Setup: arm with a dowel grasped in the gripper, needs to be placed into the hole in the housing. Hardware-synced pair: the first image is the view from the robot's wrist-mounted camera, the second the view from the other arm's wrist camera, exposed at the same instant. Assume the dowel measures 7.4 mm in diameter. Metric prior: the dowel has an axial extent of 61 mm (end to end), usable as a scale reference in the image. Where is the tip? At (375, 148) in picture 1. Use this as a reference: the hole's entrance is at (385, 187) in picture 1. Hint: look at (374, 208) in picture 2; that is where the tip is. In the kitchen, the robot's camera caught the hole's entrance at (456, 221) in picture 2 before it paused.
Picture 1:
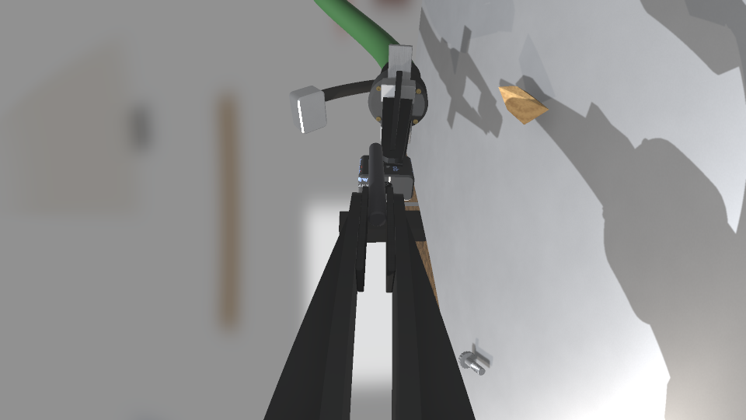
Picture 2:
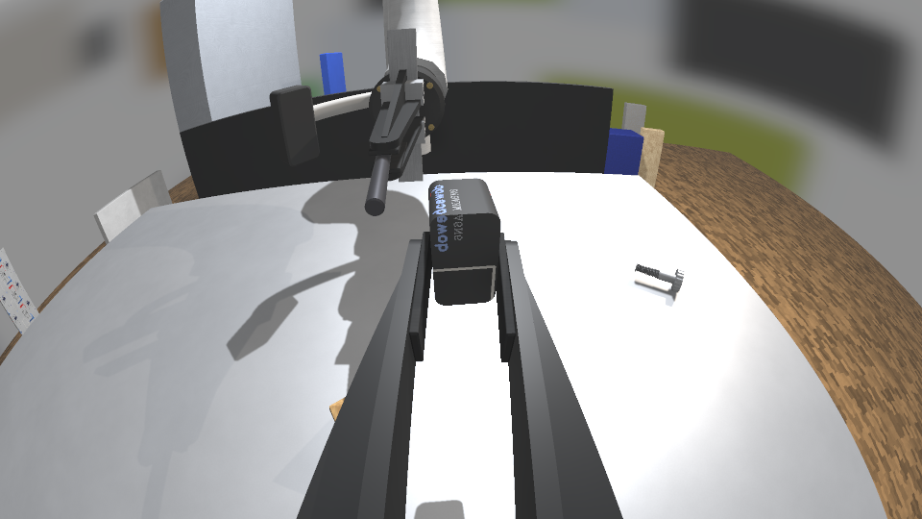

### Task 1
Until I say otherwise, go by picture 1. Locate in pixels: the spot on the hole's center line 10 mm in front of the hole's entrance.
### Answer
(386, 197)
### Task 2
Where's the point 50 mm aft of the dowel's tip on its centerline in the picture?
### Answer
(377, 201)
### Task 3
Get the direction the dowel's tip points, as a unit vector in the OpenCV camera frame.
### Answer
[-0.01, -0.63, 0.78]
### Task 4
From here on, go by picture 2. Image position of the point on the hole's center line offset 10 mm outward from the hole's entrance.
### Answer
(453, 208)
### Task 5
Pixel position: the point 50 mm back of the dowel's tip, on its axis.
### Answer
(382, 160)
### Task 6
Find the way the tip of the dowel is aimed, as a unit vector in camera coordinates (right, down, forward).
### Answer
[0.15, 0.60, -0.79]
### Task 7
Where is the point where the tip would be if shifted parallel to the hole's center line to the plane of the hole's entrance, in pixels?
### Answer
(374, 210)
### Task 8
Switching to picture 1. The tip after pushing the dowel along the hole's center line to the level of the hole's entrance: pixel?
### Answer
(375, 146)
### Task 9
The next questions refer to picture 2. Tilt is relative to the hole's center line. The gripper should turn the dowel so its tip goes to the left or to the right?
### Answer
So the tip goes to the left.
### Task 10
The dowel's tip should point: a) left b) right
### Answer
a
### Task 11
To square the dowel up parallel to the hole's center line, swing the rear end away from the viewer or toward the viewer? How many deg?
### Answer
Toward, 1°
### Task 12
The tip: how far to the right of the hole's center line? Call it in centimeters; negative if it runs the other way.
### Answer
-2.94
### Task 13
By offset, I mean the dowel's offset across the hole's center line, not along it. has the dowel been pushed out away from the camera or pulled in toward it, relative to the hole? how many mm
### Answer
pulled in toward the camera, 3.8 mm
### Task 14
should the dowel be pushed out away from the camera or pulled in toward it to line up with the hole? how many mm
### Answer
pushed out away from the camera, 3.8 mm
